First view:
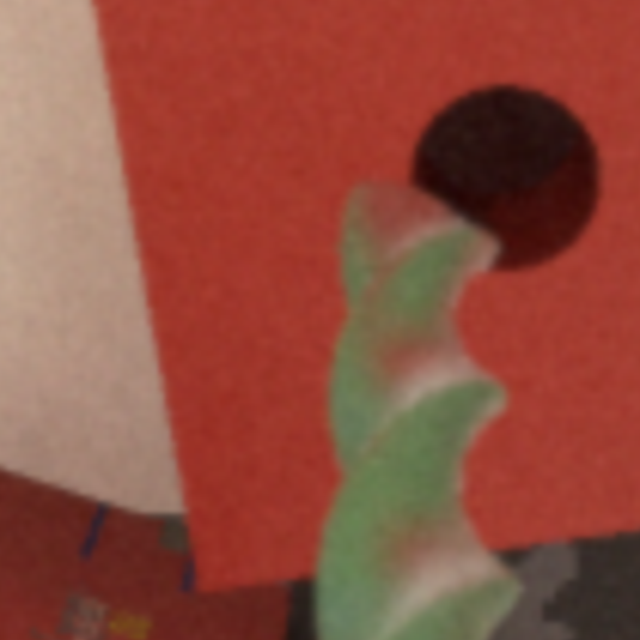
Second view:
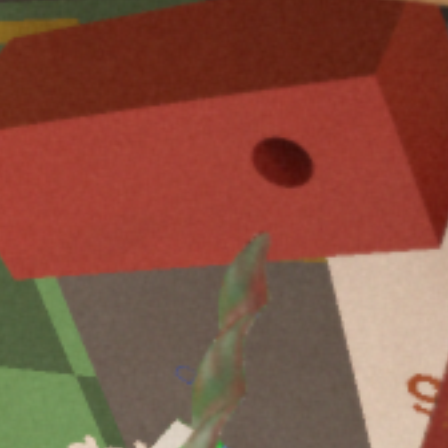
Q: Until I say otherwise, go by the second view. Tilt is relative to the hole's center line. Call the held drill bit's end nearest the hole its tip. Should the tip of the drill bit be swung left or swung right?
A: It should be swung right.
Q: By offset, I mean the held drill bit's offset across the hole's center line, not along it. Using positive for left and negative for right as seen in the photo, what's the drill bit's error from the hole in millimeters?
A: -1.7 mm
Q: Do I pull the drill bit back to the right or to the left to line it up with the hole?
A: left
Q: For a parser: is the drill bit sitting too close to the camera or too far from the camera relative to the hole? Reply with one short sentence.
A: It is too far from the camera.
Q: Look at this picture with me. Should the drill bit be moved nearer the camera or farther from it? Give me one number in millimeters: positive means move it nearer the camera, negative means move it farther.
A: +3.0 mm
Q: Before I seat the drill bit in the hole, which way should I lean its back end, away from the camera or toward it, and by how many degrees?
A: Away from the camera, by 5 degrees.
